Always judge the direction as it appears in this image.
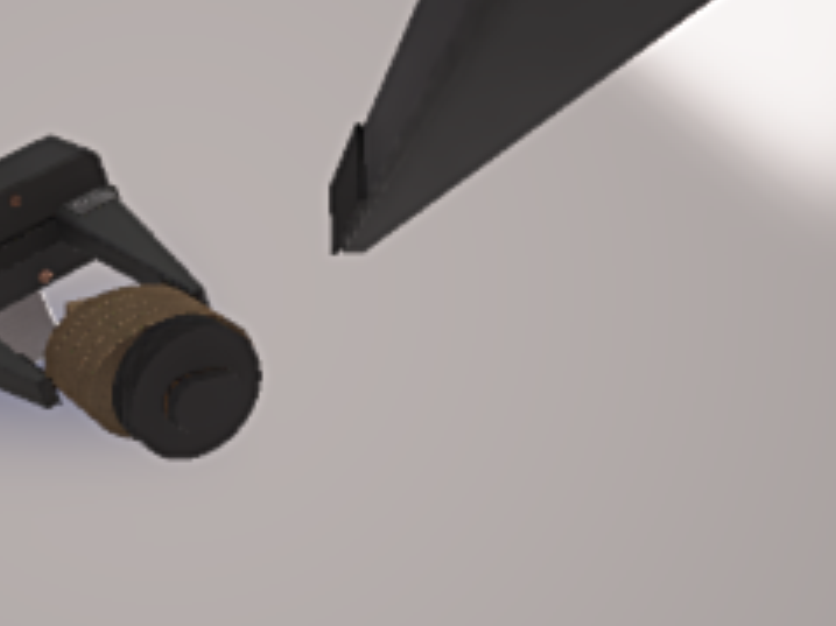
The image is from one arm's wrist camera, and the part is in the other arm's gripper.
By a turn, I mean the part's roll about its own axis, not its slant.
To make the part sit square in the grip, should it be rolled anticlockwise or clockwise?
anticlockwise
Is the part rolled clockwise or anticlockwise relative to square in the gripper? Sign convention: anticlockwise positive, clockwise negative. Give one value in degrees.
-18
